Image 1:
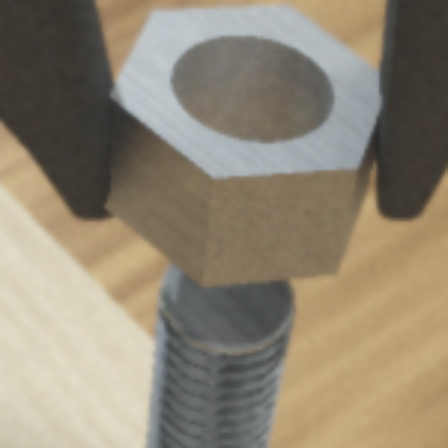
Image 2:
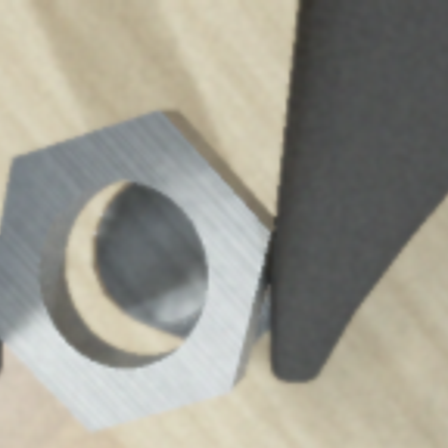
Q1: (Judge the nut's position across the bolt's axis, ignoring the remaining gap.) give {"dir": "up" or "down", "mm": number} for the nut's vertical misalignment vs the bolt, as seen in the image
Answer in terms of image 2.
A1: {"dir": "down", "mm": 2}

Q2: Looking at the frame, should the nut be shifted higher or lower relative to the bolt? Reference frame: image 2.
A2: Higher

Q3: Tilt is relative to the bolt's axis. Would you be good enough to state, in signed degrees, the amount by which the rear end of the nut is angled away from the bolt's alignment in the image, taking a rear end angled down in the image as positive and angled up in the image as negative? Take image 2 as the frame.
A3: +9°

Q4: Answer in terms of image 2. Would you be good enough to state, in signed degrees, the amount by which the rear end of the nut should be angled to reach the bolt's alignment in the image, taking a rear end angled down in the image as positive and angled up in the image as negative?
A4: -9°
